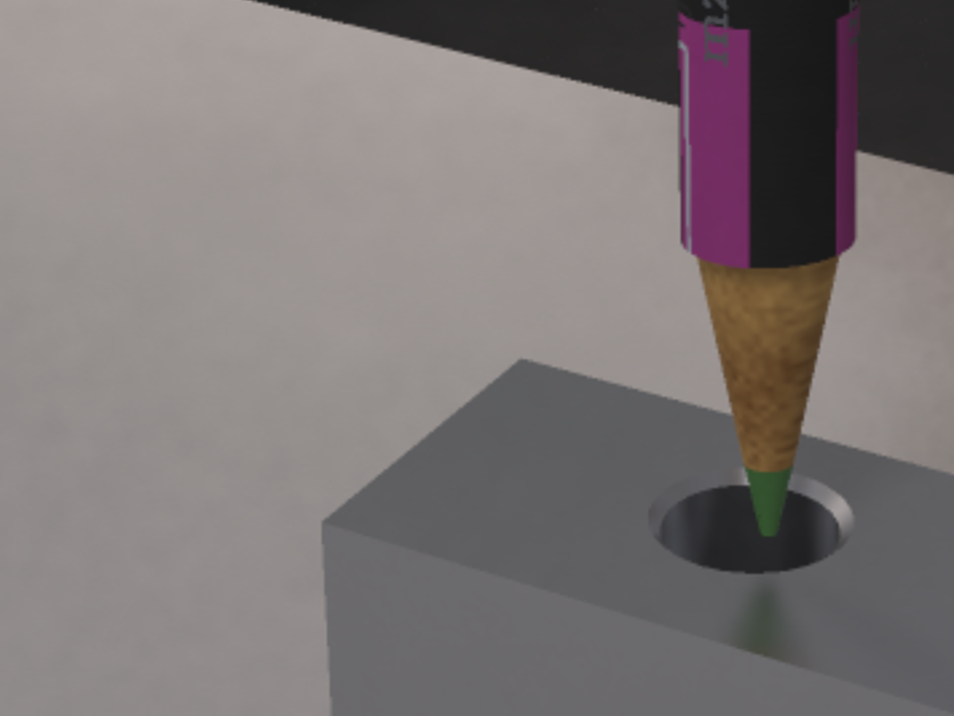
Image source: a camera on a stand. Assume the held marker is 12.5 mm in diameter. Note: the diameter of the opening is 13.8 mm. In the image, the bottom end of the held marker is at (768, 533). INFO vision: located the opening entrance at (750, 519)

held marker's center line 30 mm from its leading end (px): (768, 145)
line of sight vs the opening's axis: 59°
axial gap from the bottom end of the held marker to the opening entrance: 2.4 mm
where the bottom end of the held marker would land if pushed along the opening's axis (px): (767, 560)

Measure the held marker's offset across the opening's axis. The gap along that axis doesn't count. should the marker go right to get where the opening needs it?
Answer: no

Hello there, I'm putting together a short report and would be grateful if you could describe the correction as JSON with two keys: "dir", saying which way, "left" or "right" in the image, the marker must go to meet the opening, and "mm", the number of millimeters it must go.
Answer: {"dir": "left", "mm": 1.4}

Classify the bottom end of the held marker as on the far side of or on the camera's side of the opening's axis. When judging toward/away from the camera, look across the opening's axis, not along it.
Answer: camera's side

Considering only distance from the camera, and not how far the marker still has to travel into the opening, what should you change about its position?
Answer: Move it farther from the camera

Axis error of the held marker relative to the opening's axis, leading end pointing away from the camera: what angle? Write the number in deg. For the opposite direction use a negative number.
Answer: -6

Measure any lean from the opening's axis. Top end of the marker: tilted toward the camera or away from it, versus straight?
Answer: Away

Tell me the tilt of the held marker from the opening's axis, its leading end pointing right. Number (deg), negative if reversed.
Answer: 2
